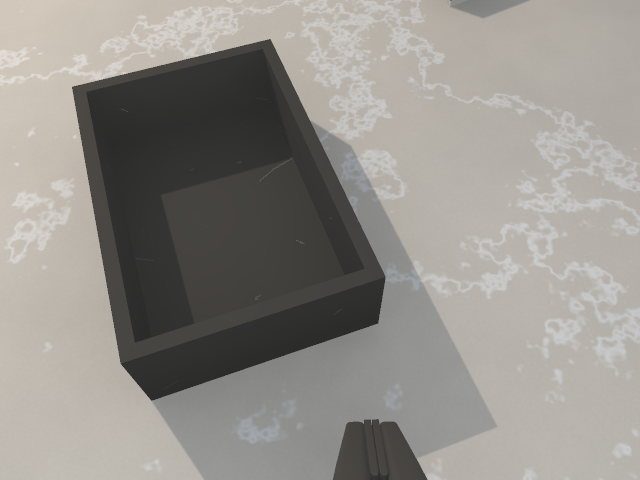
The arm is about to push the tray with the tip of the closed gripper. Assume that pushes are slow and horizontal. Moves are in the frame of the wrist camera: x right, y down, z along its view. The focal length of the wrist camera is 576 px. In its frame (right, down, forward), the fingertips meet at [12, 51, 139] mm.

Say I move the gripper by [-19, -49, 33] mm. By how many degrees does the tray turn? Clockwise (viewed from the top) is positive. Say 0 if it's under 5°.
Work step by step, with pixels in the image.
The push goes from [371, 451] to [295, 245].
In the image, it goes mostly up.
The center of mass is at [219, 206].
The push's line passes right of the center of mass.
Pushing up, right of the center of mass, turns it counterclockwise.
Answer: -12
